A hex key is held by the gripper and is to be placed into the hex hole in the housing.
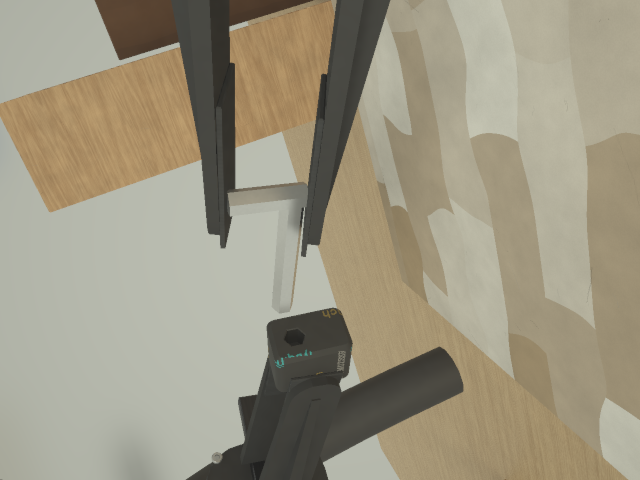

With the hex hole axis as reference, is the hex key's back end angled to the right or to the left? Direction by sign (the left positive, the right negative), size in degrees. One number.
-4.4
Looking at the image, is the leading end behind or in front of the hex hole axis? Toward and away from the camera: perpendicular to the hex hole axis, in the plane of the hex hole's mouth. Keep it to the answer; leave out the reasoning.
Behind
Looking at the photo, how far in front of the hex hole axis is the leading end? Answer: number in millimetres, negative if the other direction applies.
-3
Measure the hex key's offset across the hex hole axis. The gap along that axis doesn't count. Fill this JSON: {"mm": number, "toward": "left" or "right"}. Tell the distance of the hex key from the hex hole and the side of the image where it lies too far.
{"mm": 4, "toward": "left"}
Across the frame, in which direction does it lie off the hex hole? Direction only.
left
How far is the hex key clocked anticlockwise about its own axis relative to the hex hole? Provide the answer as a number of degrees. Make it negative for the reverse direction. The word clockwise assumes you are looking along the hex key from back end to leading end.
0.5
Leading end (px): (282, 306)
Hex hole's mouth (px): (294, 336)
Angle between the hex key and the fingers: 0.0 deg
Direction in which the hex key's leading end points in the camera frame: [-0.11, 0.68, 0.73]
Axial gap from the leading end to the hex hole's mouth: 11 mm
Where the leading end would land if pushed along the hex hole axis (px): (282, 327)
